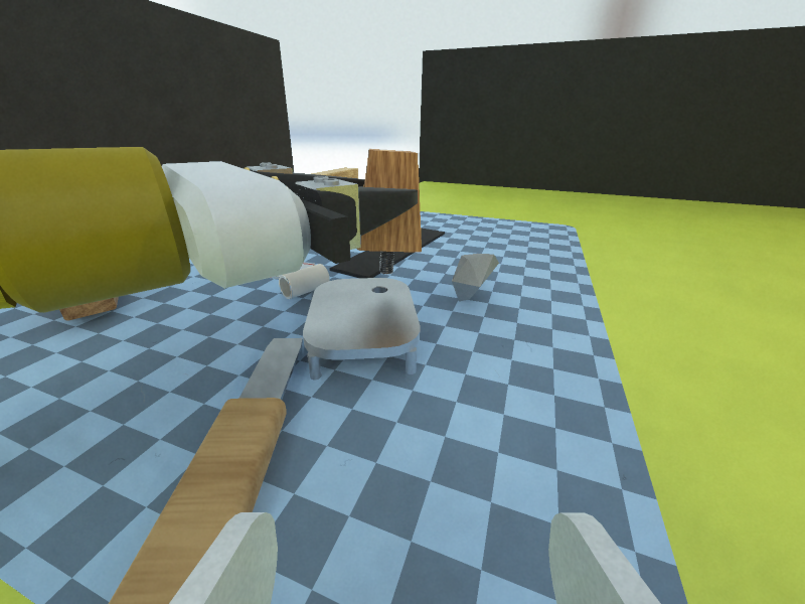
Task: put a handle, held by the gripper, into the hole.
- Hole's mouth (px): [379, 289]
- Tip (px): [386, 272]
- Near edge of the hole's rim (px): [379, 292]
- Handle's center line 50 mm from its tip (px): [390, 180]
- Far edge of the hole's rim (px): [379, 286]
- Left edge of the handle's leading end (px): [379, 272]
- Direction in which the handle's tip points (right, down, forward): [-0.06, 0.91, 0.40]
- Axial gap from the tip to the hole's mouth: 10.1 mm
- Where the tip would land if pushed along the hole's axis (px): [386, 288]
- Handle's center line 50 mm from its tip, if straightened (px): [385, 180]
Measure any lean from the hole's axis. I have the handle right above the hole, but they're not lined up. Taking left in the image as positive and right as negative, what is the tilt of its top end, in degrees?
-3.0°
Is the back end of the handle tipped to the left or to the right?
right
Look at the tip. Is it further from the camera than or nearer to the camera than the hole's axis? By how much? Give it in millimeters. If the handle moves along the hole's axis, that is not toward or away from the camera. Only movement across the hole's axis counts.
Further, 1.5 mm
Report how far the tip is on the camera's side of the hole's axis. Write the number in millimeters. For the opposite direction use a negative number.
-1.5
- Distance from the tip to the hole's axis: 4.2 mm
